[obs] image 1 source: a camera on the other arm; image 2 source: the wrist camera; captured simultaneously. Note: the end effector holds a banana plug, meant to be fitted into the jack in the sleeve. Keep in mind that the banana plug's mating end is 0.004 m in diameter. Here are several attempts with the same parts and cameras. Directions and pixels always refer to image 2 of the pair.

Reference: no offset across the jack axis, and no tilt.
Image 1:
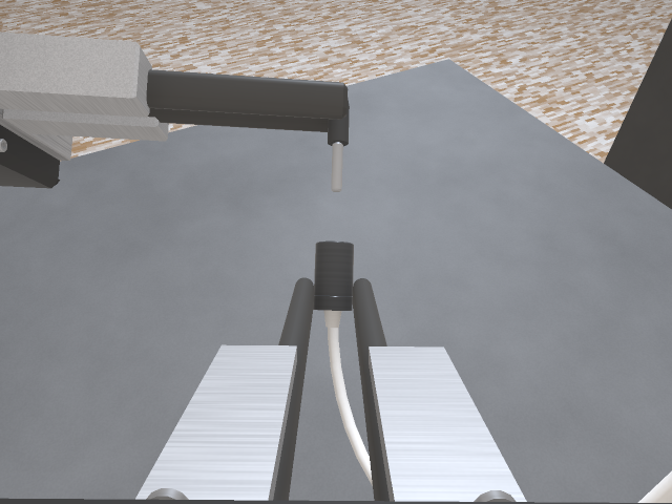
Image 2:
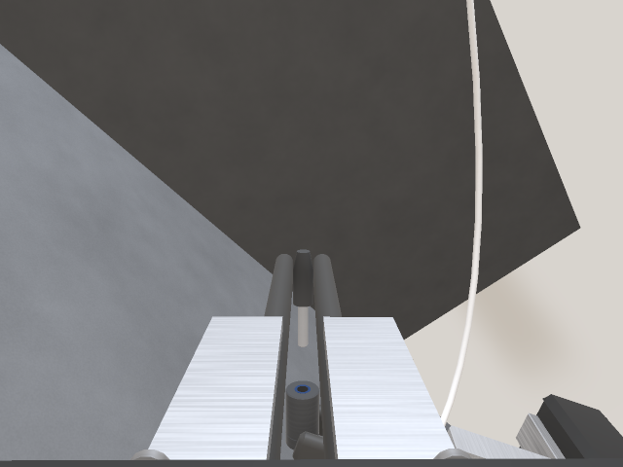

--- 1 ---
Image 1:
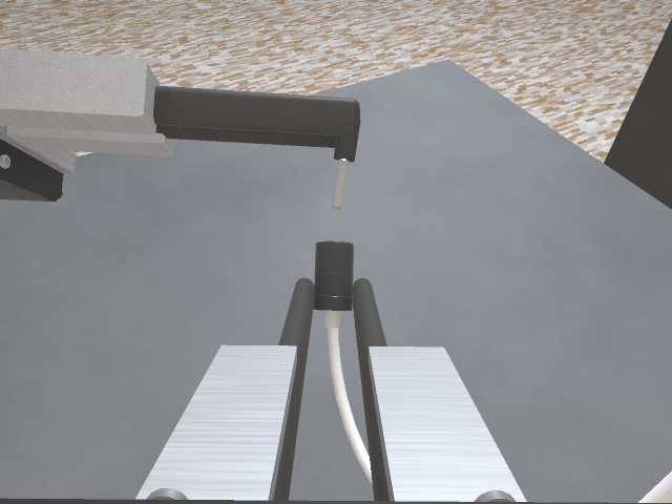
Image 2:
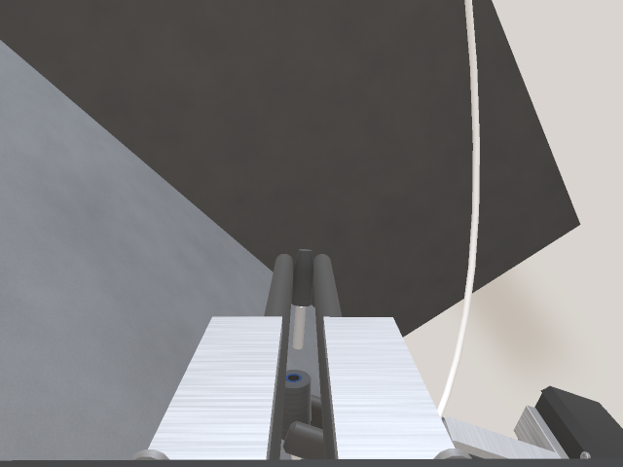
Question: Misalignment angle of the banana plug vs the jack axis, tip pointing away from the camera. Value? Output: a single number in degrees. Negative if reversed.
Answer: -7
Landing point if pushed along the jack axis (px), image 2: (297, 377)
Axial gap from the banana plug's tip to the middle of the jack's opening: 12.5 mm

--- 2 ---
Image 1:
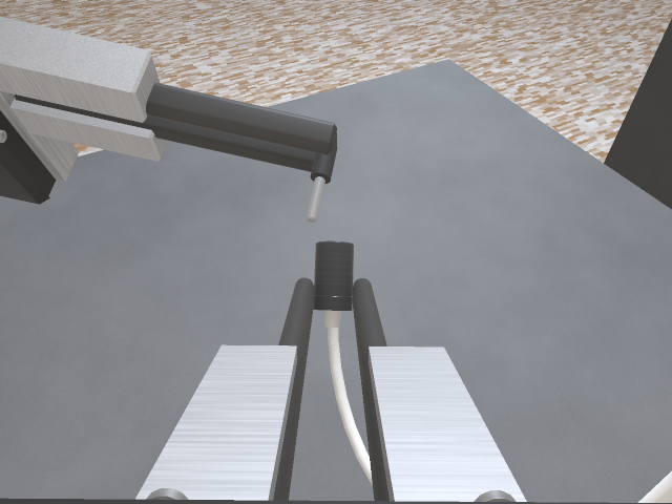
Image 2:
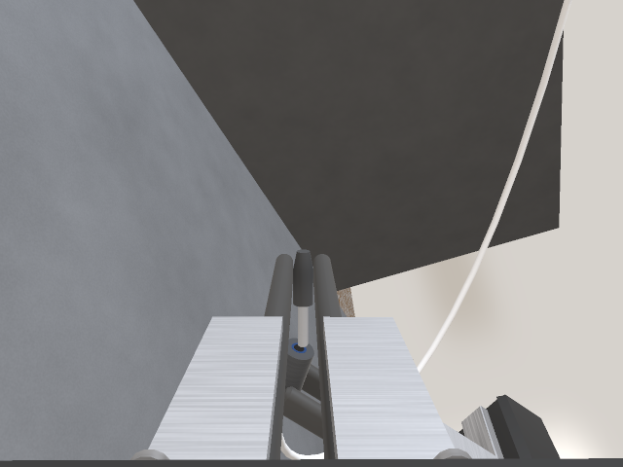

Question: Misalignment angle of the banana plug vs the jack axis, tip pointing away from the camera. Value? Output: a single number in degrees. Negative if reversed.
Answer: -8
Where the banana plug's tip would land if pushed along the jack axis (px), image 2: (297, 361)
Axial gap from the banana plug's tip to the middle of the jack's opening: 7.9 mm
